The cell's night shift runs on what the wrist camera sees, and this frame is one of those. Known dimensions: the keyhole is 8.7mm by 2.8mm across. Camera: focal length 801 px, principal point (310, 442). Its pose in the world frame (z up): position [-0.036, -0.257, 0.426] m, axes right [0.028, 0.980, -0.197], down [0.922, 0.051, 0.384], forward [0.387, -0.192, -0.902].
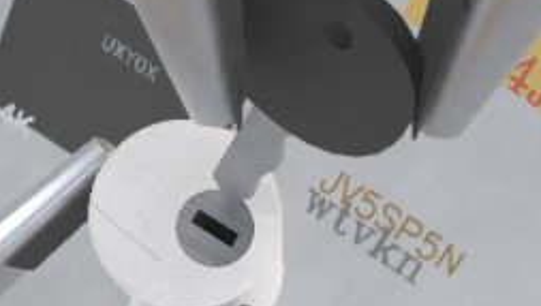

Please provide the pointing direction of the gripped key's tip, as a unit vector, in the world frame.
[0.44, -0.52, -0.73]

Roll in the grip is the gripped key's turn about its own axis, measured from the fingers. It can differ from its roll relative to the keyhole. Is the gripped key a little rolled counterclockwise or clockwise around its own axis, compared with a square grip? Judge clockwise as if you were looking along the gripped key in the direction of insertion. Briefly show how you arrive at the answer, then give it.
Across its tip, its midline runs from (224, 186) to (236, 195)
Square in the fingers, that would run from (224, 189) to (237, 192)
So it's rolled about 27° clockwise
Answer: Clockwise

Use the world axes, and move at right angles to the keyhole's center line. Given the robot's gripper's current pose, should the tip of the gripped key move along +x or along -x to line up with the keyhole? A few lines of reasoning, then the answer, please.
Move right ≈ -4.3 mm, along [-0.18, 0.93, -0.32]
Move to the far side ≈ -4.4 mm, along [-0.90, -0.29, -0.34]
x: -4.3 × -0.18 + -4.4 × -0.9 = 4.7 mm
Answer: +x

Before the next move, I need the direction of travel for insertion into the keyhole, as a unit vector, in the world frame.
[0.40, -0.22, -0.89]

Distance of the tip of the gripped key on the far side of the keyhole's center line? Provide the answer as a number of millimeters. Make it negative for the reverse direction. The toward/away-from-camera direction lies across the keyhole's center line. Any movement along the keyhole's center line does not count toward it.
4.4

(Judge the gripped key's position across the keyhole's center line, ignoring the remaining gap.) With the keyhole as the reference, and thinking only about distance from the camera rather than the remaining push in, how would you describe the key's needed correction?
Closer to the camera

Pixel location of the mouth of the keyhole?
(215, 228)

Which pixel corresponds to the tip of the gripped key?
(230, 191)

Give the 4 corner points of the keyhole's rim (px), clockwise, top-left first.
(199, 209), (239, 234), (231, 247), (190, 221)

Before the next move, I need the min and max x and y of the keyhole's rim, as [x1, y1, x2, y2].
[190, 209, 239, 247]

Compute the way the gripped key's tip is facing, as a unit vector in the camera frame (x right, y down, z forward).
[-0.36, 0.10, 0.93]

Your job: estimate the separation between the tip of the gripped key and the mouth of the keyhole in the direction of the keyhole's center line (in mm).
4.6

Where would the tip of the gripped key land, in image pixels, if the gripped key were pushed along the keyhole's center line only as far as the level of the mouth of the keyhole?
(232, 199)

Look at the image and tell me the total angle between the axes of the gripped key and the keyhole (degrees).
20

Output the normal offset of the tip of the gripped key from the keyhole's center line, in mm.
6.2
